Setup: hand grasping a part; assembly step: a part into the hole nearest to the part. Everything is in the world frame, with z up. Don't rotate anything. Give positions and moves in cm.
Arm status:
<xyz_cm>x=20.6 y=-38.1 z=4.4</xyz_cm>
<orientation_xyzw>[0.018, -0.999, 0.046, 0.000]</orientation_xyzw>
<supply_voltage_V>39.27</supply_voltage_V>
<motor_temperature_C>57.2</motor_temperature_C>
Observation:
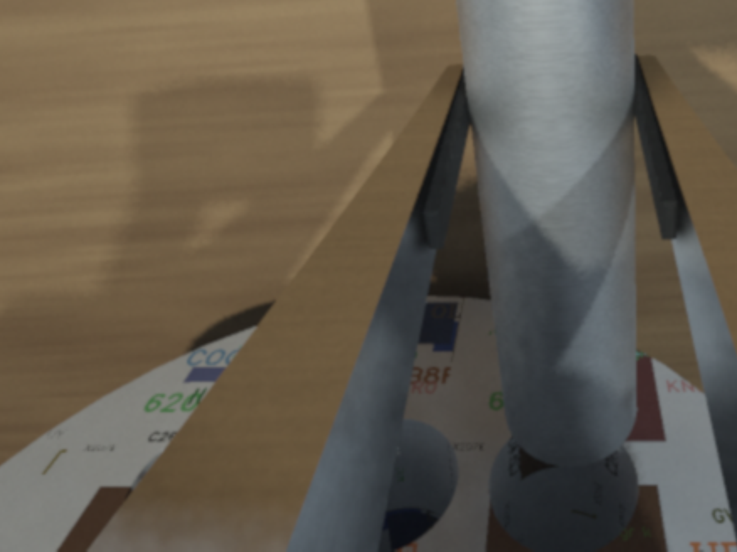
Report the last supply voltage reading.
39.27 V
